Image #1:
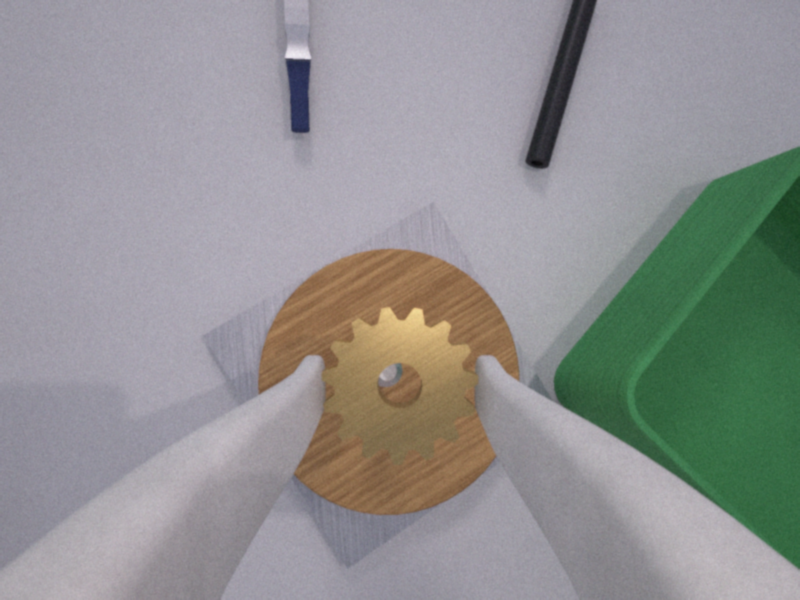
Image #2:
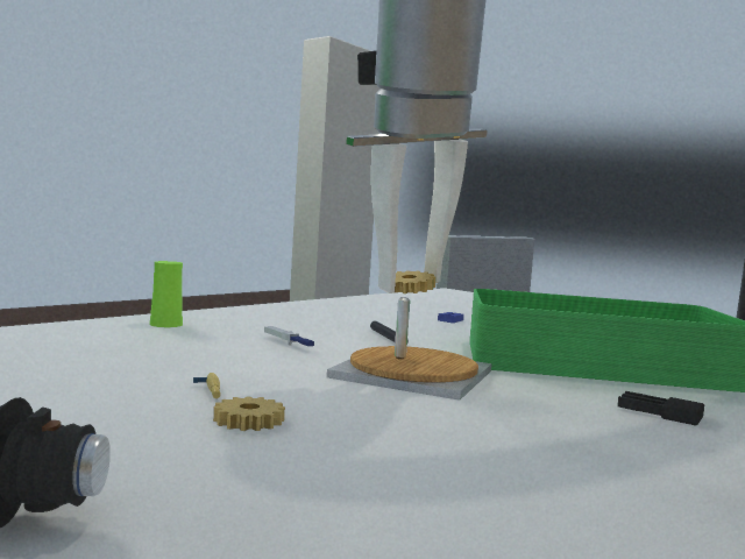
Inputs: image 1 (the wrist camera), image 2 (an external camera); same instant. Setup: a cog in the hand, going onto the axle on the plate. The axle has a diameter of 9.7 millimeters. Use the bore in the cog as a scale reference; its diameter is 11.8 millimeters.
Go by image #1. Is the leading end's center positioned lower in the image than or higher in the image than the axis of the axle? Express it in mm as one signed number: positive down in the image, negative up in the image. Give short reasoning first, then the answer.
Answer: Leading end at (399, 381), axle at (387, 370)
Gap along the axis ≈ 8.7 mm
Pushed straight on, it lands at (394, 378)
Its miss has a component of 8.2 px down in the image
Scale that way ≈ 3.44 px/mm
Offset = 8.2 / 3.44 = 2.4 mm
=> 2.4
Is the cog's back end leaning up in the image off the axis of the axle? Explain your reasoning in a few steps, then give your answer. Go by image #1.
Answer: Leading end at (399, 381)
10 mm back along its center line: (399, 386)
If it were straight, that would be at (406, 384)
The difference has a component of 2.4 px down in the image
At about 3.89 px/mm, that's 2.4 / 3.89 = 0.6 mm
Its back end leans asin(0.6 / 10) = 3° that way, so its leading end points up in the image
=> no
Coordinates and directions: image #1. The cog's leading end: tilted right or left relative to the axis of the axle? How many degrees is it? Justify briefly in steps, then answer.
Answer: Leading end at (399, 381)
10 mm back along its center line: (399, 386)
If it were straight, that would be at (406, 384)
The difference has a component of 6.2 px left
At about 3.81 px/mm, that's 6.2 / 3.81 = 1.6 mm
Its back end leans asin(1.6 / 10) = 9° that way, so its leading end points right
=> 9 deg right
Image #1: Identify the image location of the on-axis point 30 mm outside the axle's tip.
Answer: (404, 378)
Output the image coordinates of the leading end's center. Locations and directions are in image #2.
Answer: (409, 286)
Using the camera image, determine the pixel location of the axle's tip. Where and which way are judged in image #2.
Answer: (404, 297)
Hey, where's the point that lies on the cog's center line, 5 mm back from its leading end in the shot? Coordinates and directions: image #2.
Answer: (409, 280)
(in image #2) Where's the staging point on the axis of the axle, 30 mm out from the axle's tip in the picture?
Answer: (407, 259)
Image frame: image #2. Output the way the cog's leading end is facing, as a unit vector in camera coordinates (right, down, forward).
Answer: [0.03, 0.97, 0.24]
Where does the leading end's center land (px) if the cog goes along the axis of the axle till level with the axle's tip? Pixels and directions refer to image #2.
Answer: (408, 297)
